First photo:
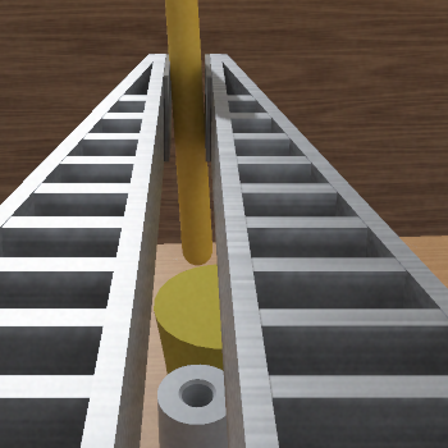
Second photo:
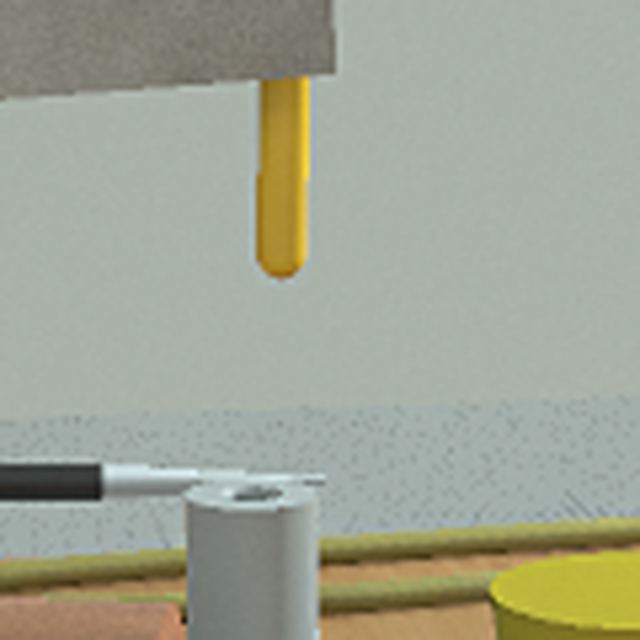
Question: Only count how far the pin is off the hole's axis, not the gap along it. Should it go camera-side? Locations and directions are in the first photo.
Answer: Yes.

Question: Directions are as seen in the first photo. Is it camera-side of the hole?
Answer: No.

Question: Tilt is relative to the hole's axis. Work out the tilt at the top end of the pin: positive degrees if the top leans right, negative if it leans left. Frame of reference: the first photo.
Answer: -2°

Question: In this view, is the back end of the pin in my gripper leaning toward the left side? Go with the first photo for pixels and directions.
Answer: Yes

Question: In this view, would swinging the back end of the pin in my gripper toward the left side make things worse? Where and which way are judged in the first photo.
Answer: Yes

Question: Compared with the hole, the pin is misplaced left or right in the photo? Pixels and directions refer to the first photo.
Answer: Right

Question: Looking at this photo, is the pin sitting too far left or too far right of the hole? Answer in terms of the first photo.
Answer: It's sitting too far right.

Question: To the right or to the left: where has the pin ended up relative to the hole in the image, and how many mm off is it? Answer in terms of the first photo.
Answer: To the right, 1 mm

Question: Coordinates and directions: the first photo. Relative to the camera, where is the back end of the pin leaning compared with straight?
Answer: Away from the camera

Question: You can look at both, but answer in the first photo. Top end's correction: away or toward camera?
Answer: toward

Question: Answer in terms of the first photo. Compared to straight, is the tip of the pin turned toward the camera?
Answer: Yes
